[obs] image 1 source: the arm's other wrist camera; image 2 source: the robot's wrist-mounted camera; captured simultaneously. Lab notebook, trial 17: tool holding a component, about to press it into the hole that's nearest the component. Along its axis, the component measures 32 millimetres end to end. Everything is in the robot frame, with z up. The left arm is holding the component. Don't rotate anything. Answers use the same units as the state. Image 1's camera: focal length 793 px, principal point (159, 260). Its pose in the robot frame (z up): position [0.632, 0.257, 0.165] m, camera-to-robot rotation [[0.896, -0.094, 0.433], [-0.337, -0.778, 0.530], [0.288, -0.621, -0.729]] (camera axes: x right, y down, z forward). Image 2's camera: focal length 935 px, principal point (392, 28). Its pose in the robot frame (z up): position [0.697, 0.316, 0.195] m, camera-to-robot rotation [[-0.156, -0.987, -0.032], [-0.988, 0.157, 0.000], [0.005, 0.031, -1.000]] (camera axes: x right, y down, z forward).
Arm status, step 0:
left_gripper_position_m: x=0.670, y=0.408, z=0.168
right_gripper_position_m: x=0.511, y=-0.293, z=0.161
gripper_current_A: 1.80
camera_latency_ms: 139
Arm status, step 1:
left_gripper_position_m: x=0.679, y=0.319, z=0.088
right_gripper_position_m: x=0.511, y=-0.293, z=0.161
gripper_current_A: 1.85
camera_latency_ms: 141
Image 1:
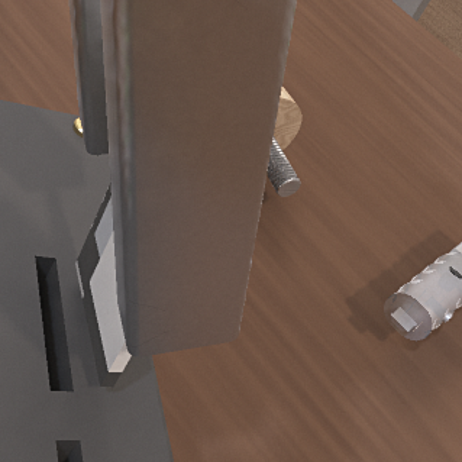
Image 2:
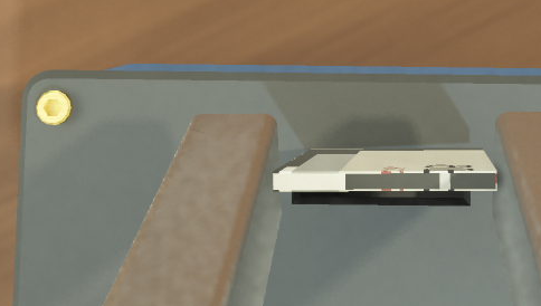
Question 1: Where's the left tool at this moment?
x=0.679, y=0.319, z=0.088
